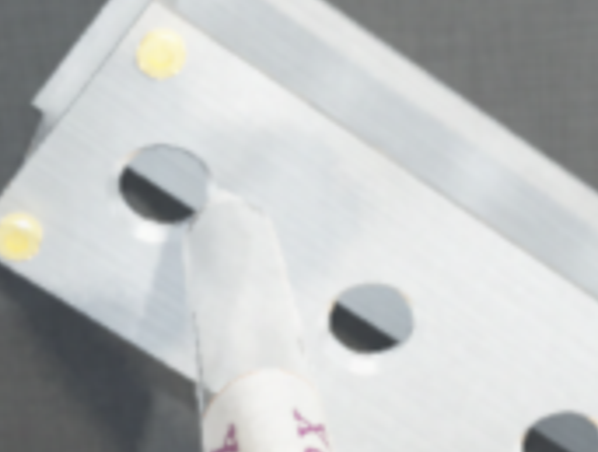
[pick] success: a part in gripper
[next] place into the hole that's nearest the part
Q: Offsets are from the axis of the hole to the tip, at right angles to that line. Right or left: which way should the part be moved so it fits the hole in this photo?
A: left
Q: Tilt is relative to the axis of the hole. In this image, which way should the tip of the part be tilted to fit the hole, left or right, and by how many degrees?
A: Right, 8 degrees
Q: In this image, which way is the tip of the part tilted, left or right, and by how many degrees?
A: Left, 8 degrees
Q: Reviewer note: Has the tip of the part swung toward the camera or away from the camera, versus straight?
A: The tip has swung 5° away from the camera.
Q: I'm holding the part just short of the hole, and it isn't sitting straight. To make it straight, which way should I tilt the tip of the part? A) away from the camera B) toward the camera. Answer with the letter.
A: B
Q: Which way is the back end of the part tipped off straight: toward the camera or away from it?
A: The back end is tipped toward the camera.
